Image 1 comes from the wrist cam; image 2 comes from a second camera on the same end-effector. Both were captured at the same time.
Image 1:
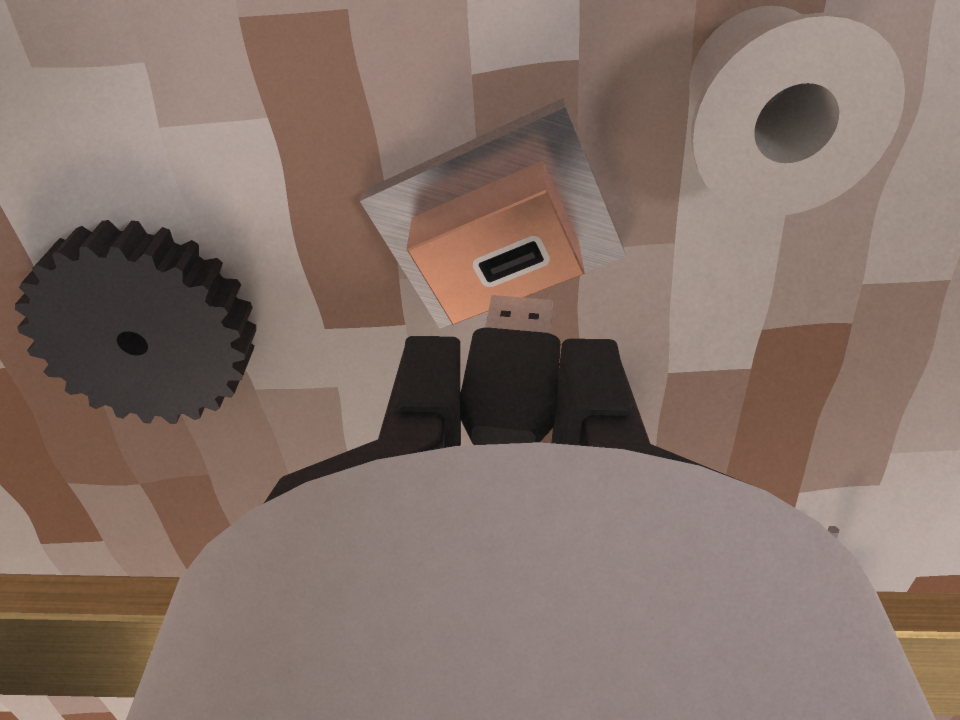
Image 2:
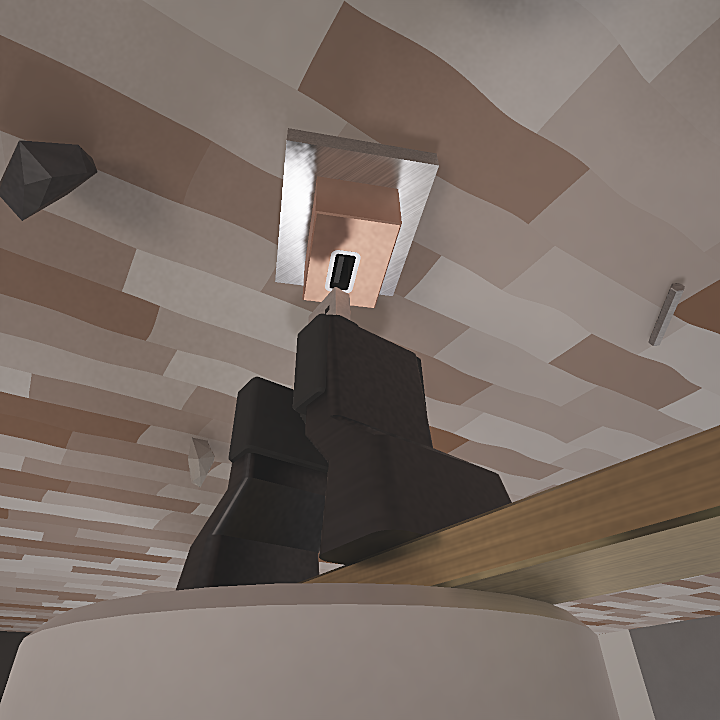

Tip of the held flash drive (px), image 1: (521, 305)
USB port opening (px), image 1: (511, 262)
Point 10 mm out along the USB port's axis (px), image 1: (512, 288)
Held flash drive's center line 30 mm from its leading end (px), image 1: (506, 416)
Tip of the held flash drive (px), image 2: (328, 305)
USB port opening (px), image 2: (342, 272)
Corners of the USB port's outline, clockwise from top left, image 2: (336, 253), (356, 255), (347, 290), (328, 288)
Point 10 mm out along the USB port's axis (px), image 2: (342, 300)
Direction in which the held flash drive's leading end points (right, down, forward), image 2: [-0.04, -0.72, 0.69]
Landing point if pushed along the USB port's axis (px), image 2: (329, 272)
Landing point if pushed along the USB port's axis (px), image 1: (519, 273)
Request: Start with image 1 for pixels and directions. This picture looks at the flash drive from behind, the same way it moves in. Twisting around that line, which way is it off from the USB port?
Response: Clockwise.
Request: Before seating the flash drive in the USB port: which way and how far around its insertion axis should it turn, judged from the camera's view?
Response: counterclockwise 26.3°
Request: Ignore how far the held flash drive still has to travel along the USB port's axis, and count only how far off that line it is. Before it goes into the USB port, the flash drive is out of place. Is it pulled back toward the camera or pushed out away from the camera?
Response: Pushed out
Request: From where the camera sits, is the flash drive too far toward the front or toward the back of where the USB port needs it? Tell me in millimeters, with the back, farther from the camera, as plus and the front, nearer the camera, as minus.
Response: +3 mm
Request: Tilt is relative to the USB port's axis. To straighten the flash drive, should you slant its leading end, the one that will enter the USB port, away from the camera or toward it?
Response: away
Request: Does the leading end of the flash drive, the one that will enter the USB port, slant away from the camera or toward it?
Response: toward
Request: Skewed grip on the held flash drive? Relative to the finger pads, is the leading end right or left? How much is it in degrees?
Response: Right, 6.6 deg
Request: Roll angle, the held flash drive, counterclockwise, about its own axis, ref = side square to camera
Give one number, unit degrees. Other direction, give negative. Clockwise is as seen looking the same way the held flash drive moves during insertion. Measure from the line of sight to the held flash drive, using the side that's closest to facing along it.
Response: 3.5
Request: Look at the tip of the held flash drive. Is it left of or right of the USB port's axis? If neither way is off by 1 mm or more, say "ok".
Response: Right
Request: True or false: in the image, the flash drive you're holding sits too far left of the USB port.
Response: False
